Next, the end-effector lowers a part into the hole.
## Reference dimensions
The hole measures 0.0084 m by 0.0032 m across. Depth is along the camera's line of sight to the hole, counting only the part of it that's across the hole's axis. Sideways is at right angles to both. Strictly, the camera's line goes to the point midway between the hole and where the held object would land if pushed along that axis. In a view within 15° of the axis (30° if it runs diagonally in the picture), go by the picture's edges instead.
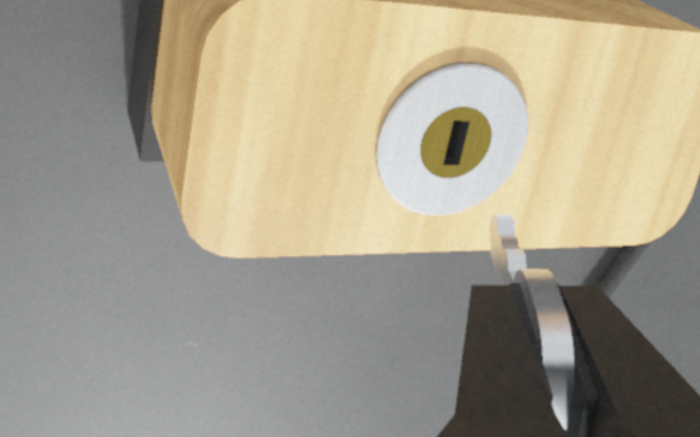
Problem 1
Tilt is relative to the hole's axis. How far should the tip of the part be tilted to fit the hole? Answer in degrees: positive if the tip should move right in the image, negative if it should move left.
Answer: -15°
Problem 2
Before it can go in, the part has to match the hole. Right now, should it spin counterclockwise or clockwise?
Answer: clockwise
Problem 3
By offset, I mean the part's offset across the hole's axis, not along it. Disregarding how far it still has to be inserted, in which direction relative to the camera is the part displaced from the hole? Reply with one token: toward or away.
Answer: away
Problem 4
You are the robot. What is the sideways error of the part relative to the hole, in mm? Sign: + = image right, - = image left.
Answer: -4 mm
